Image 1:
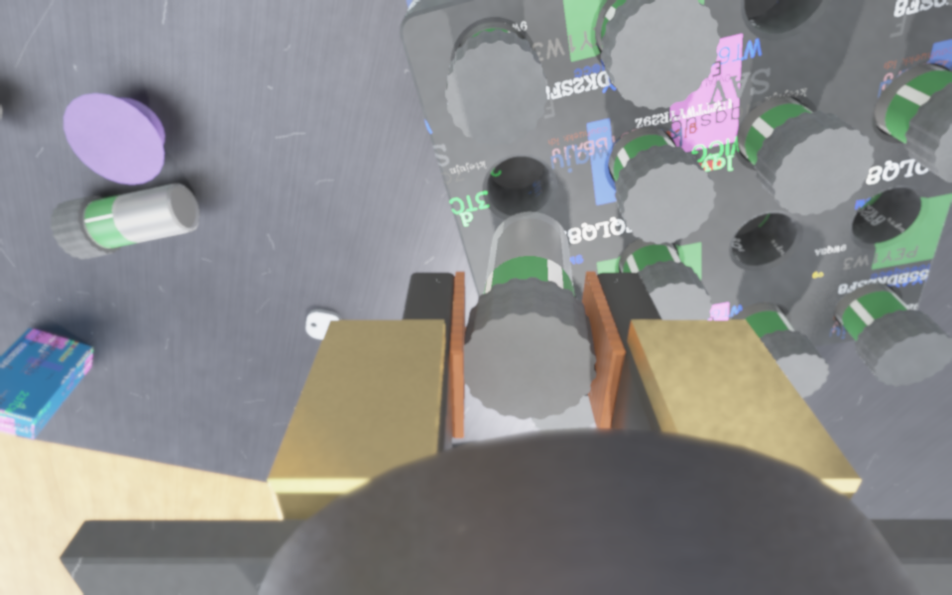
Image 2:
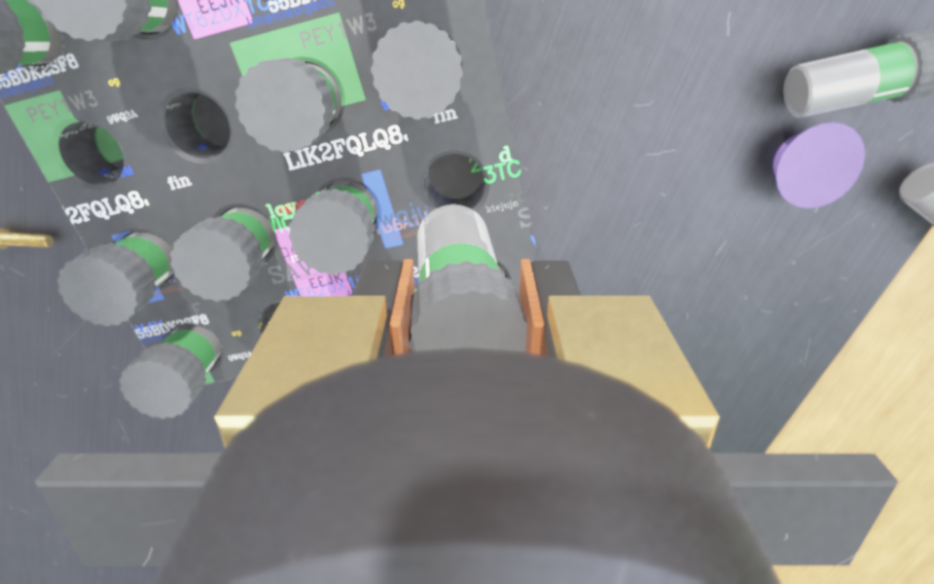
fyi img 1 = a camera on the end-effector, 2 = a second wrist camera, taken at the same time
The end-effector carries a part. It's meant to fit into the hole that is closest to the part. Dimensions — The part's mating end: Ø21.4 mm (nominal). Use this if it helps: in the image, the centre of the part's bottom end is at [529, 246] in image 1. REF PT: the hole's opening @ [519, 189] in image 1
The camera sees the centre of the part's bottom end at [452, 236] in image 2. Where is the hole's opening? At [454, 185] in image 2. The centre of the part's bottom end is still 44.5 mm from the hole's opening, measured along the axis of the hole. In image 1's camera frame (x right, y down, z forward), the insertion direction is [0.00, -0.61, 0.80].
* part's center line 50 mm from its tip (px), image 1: [527, 354]
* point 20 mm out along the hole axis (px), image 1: [523, 217]
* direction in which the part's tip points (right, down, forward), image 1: [0.09, -0.52, 0.85]
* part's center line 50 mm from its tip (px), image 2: [467, 330]
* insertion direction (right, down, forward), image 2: [0.00, -0.43, 0.90]
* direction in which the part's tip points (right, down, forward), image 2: [-0.09, -0.51, 0.85]
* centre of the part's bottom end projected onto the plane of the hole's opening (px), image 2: [455, 197]
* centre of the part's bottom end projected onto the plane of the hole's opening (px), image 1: [519, 177]
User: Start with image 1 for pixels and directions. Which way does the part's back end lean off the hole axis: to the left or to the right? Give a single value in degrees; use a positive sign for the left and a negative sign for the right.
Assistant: +4
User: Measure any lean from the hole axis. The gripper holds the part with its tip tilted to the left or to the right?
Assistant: The tip is tilted to the right.
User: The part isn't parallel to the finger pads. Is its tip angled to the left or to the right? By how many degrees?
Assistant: right, 5°
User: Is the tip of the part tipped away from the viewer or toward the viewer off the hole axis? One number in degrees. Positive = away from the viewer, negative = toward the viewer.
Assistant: +7
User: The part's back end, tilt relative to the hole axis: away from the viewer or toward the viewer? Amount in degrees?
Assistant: toward, 7°
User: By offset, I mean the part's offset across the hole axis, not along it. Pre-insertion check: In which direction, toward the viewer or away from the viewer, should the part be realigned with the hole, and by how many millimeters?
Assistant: Away from the viewer, 4.4 mm
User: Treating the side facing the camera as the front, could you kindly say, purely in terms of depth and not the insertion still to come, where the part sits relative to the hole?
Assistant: In front of it
